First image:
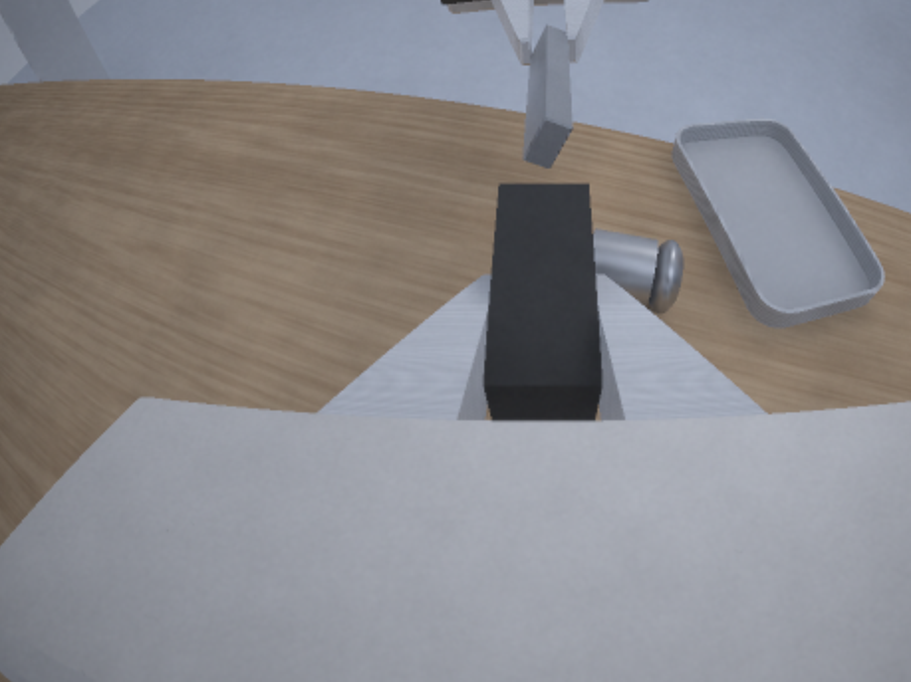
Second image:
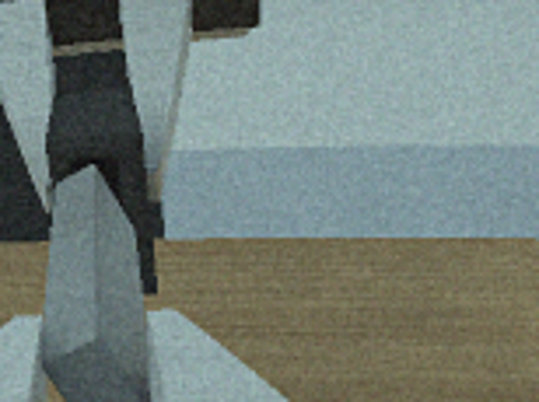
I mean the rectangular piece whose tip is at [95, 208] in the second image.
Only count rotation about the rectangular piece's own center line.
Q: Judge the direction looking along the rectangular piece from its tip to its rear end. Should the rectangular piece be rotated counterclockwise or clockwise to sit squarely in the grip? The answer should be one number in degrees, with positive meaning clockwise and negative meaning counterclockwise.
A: -28
